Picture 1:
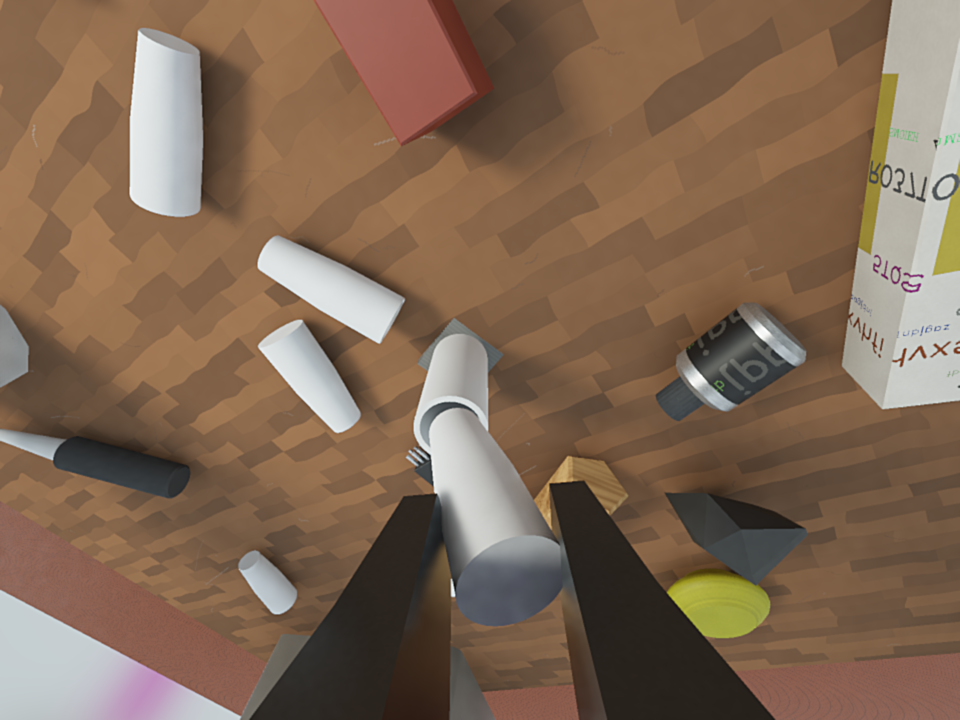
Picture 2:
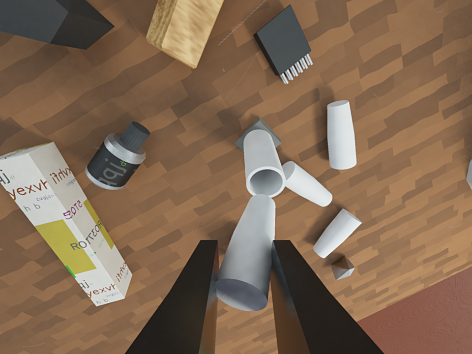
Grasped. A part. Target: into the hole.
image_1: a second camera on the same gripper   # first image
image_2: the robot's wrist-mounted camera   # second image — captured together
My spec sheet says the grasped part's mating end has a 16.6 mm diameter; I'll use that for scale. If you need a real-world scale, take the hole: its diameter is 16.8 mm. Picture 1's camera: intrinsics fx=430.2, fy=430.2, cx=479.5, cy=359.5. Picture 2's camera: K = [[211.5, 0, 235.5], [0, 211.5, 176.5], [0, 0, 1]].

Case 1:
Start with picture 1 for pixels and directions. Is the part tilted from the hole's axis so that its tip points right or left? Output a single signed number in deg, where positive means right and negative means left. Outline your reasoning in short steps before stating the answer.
Tip at (455, 431)
30 mm back along its center line: (488, 517)
If it were straight, that would be at (444, 525)
The difference has a component of 42.8 px right
At about 5.66 px/mm, that's 42.8 / 5.66 = 7.6 mm
Its tail end leans asin(7.6 / 30) = 15° that way, so its tip points left
Answer: -15
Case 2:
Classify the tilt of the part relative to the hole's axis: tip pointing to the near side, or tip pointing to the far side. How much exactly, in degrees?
Far side, 4°
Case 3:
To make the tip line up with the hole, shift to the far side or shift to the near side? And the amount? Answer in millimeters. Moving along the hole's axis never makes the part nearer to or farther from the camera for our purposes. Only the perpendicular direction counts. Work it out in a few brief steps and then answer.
Picture 1: tip at (455, 431), hole at (450, 428)
Picture 2: tip at (262, 204), hole at (265, 183)
Let g be the gap along the axis, d the offset away from picture 1's camera, and s the offset to the right in picture 1
s ≈ 1.2 mm
In picture 1 it looks 0.4 mm out along the axis: 0.54 g + 0.84 d - 0.01 s = 0.4
In picture 2 it looks 9.6 mm out along the axis: 0.6 g - 0.71 d - 0.38 s = 9.6
Solving: g = 9.8 mm, d = -5.8 mm
Answer: Far side, 5.8 mm
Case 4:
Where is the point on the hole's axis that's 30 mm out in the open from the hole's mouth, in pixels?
(440, 509)
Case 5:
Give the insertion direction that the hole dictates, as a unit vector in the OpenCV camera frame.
[0.01, -0.40, 0.92]
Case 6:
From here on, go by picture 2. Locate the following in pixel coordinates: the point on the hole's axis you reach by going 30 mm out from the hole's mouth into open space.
(275, 229)
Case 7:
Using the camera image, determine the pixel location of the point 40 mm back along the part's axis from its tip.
(242, 283)
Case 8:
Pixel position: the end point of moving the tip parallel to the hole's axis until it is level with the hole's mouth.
(260, 191)
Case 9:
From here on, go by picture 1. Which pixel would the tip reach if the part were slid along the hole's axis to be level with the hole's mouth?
(457, 410)
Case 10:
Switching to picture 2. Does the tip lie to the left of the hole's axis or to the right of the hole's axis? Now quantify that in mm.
Left, 3.6 mm
